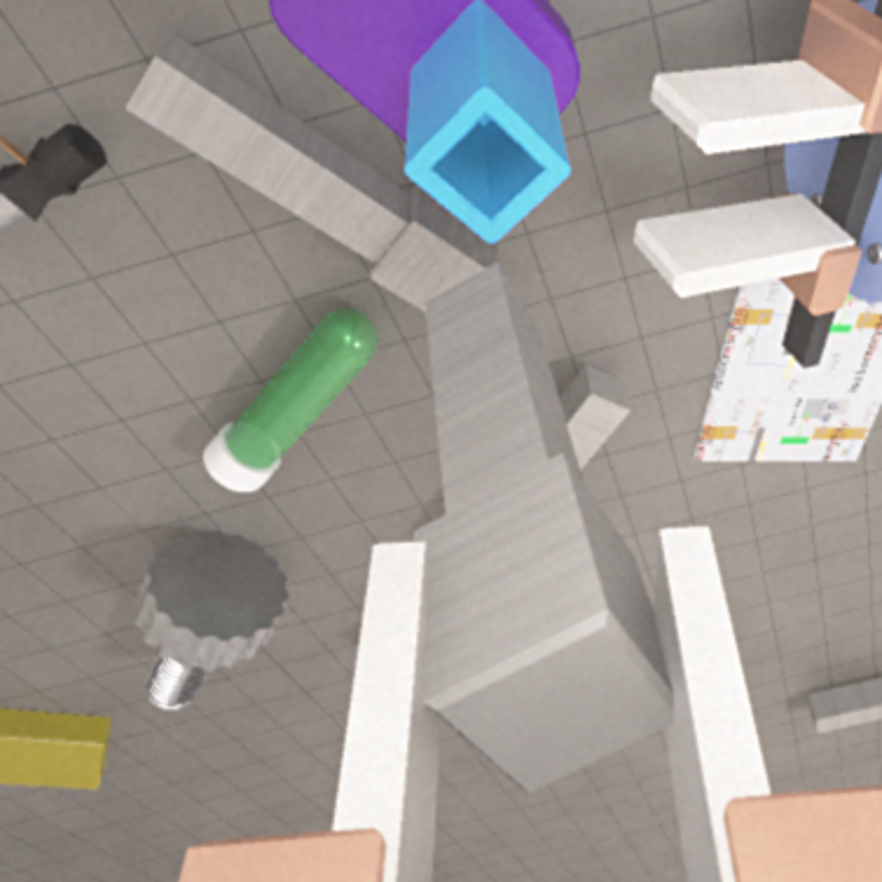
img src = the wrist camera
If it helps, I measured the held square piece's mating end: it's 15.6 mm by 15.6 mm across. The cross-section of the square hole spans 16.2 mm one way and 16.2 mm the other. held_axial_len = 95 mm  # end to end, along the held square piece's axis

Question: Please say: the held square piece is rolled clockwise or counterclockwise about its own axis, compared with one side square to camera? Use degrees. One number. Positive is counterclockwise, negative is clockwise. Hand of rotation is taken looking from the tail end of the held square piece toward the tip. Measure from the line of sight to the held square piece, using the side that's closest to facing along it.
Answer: 20.6
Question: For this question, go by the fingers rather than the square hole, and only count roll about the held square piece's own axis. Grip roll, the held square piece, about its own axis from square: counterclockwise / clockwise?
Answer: Counterclockwise
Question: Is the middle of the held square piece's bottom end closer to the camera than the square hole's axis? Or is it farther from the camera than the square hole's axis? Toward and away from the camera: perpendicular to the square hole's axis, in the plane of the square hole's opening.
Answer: Farther
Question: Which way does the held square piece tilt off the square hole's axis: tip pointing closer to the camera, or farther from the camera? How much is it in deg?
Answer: 7.8° farther
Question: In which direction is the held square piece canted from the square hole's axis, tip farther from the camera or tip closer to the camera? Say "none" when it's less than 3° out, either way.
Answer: Farther
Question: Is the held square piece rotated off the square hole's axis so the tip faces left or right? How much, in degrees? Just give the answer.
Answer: 4.1° left
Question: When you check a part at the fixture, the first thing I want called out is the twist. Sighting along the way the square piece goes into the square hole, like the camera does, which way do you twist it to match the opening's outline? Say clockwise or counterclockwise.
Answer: counterclockwise
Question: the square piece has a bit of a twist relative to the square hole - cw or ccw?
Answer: cw
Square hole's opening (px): (488, 171)
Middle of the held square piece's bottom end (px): (482, 314)
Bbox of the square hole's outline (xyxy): [431, 115, 545, 222]
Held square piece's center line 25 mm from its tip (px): (496, 382)
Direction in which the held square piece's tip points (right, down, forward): [-0.22, -0.60, 0.77]
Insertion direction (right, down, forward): [-0.14, -0.71, 0.69]
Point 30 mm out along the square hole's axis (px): (494, 250)
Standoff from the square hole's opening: 28.2 mm
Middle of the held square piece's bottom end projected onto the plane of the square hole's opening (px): (478, 237)
